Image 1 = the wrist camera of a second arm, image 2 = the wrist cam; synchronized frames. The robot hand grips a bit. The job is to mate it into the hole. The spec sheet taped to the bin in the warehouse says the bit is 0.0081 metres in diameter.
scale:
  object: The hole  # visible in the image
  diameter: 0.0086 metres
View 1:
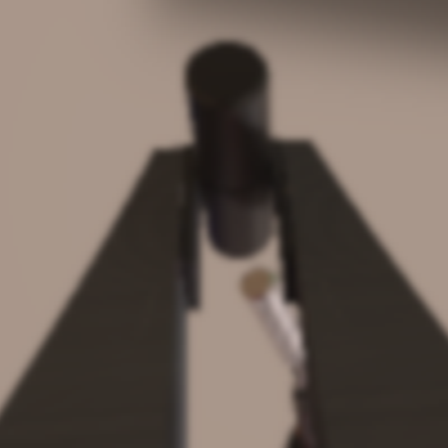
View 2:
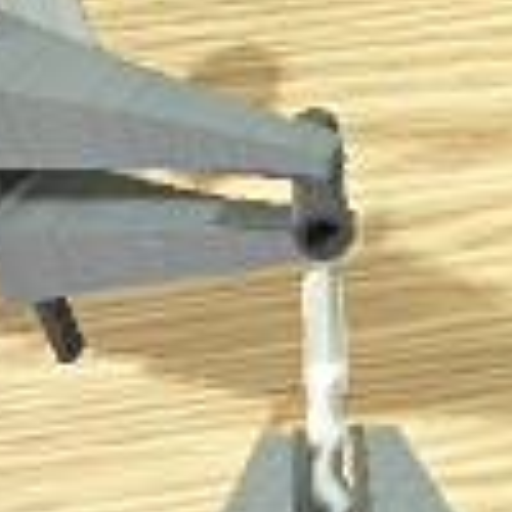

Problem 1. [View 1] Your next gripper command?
Swing the bit's tail end 11.0° left, pivoting on its leading end. Shift the bit 2.9 mm left and 0.6 mm away from the camera. Then guide it straight in.
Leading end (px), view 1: [257, 282]
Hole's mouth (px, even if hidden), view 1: [239, 229]
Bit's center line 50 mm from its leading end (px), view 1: [298, 357]
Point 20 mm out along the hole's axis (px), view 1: [243, 274]
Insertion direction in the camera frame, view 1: [0.04, -0.52, -0.86]
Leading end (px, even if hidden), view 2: [321, 285]
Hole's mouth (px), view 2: [322, 236]
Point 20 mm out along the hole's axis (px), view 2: [326, 287]
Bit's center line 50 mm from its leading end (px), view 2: [328, 403]
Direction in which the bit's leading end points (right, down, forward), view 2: [-0.10, -0.55, 0.83]
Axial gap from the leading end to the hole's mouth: 23.1 mm
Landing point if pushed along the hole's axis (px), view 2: [317, 225]
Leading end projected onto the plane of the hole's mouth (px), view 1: [254, 231]
